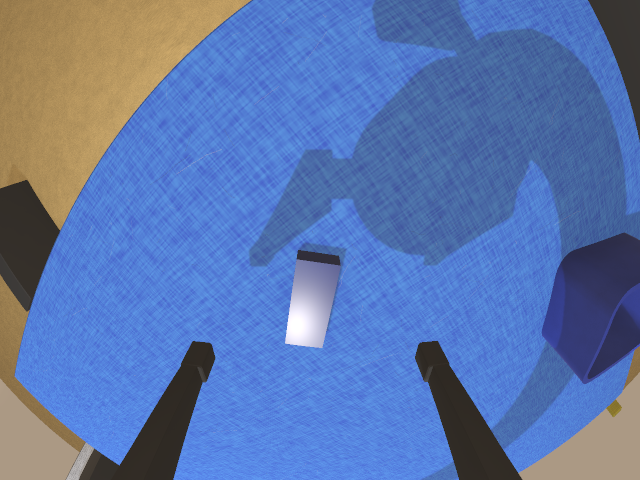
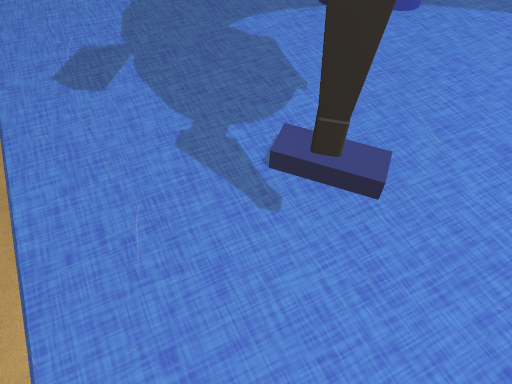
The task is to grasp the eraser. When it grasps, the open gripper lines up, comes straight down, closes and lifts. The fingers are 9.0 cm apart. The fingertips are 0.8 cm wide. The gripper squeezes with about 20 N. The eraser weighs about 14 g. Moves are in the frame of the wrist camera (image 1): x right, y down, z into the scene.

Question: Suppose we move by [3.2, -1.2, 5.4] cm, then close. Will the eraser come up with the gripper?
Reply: No
